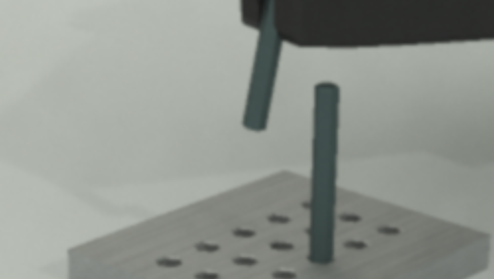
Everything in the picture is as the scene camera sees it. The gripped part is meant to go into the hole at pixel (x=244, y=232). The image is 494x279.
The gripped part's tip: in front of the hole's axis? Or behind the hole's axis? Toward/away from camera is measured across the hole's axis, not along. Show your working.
Leading end at (253, 128), hole at (244, 232)
Gap along the axis ≈ 22.7 mm
Pushed straight in, it lands at (251, 240)
Its miss has a component of 8.2 px toward the viewer
Scale that way ≈ 1.89 px/mm
Offset = 8.2 / 1.89 = 4.3 mm
Answer: in front

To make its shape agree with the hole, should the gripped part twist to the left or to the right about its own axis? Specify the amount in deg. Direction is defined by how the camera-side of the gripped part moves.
Unclear from this view: probably between 31° left and 7° right. A closer look or another angle would help.

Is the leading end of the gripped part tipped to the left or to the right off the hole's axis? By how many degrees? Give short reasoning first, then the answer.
Leading end at (253, 128)
10 mm back along its center line: (263, 76)
If it were straight, that would be at (254, 76)
The difference has a component of 8.8 px to the right
At about 5.36 px/mm, that's 8.8 / 5.36 = 1.6 mm
Its top leans asin(1.6 / 10) = 9° that way, so its leading end points to the left
Answer: 9° left

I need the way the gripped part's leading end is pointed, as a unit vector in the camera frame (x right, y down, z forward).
[-0.19, 0.91, 0.36]

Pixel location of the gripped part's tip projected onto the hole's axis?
(246, 121)
